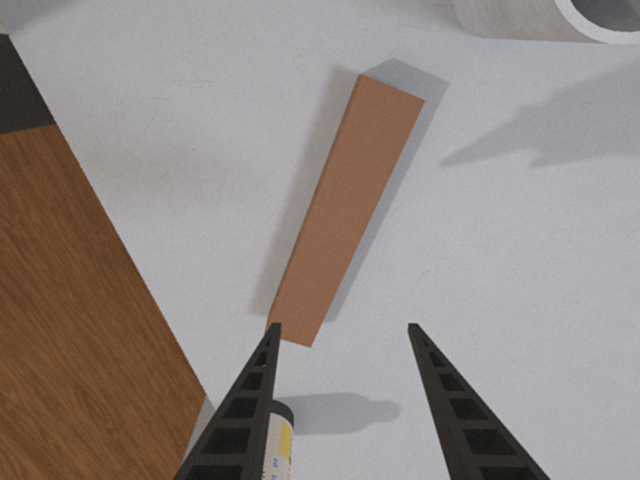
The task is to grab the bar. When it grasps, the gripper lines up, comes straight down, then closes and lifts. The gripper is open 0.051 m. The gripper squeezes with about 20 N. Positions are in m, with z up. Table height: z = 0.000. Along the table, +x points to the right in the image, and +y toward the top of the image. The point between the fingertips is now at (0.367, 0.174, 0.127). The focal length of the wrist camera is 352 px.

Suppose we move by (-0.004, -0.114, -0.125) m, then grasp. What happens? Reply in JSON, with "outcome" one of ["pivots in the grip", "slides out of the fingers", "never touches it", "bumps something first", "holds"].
{"outcome": "never touches it"}

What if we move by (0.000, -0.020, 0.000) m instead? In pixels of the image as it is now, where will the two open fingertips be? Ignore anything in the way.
(283, 364) and (402, 364)

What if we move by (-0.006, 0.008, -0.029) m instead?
(274, 272) and (383, 273)

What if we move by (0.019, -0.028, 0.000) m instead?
(327, 377) and (443, 378)

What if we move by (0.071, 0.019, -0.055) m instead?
(425, 228) and (523, 228)
